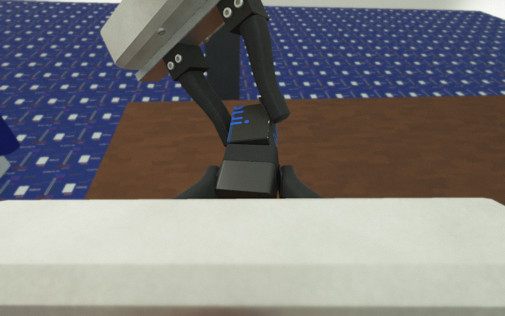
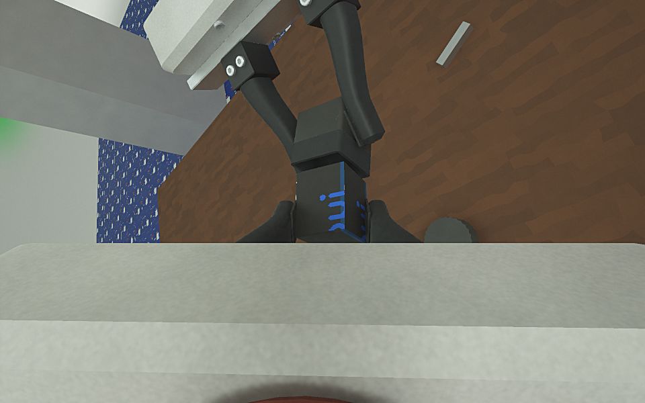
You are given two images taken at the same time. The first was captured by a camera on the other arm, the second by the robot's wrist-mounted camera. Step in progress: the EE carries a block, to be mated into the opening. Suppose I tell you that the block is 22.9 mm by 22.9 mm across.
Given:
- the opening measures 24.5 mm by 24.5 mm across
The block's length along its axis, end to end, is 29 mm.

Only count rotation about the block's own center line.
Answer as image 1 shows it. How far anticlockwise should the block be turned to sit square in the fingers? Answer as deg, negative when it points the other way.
26

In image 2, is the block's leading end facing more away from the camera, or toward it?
away
